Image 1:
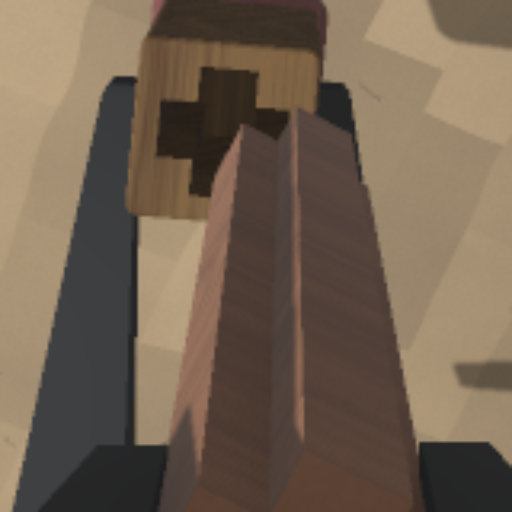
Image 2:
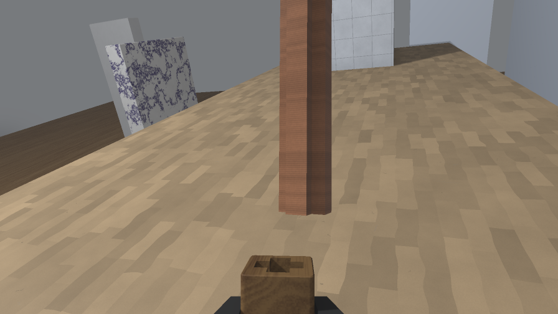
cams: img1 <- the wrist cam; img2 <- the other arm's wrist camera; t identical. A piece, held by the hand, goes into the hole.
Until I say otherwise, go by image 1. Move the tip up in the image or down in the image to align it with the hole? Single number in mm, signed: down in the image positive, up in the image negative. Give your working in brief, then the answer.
Tip at (291, 182), hole at (223, 133)
Gap along the axis ≈ 19.2 mm
Pushed straight in, it lands at (291, 145)
Its miss has a component of 12.5 px down in the image
Scale that way ≈ 7.33 px/mm
Offset = 12.5 / 7.33 = 1.7 mm
Answer: -1.7
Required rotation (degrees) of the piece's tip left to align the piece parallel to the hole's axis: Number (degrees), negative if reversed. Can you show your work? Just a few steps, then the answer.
Tip at (291, 182)
50 mm back along its center line: (292, 316)
If it were straight, that would be at (289, 319)
The difference has a component of 2.9 px right
At about 10.68 px/mm, that's 2.9 / 10.68 = 0.3 mm
Its back end leans asin(0.3 / 50) = 0° that way
Answer: 0
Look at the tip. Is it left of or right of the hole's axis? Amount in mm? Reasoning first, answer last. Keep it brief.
Tip at (291, 182), hole at (223, 133)
Gap along the axis ≈ 19.2 mm
Pushed straight in, it lands at (291, 145)
Its miss has a component of 68.2 px right
Scale that way ≈ 7.43 px/mm
Offset = 68.2 / 7.43 = 9.2 mm
Answer: Right, 9.2 mm
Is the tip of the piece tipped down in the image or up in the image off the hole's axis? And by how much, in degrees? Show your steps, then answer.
Tip at (291, 182)
50 mm back along its center line: (292, 316)
If it were straight, that would be at (289, 319)
The difference has a component of 3.3 px up in the image
At about 10.52 px/mm, that's 3.3 / 10.52 = 0.3 mm
Its back end leans asin(0.3 / 50) = 0° that way
Answer: 0°
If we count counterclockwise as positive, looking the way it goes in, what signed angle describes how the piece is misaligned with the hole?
-22°
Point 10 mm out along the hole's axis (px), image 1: (220, 151)
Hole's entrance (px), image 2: (279, 264)
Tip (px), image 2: (305, 212)
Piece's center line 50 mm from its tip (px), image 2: (305, 74)
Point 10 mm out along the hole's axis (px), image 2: (279, 236)
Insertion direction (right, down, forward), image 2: [0.00, 1.00, -0.03]
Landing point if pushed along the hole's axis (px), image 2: (305, 265)
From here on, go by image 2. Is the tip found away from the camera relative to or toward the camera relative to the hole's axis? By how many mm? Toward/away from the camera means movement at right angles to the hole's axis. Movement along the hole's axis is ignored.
Toward, 1.0 mm
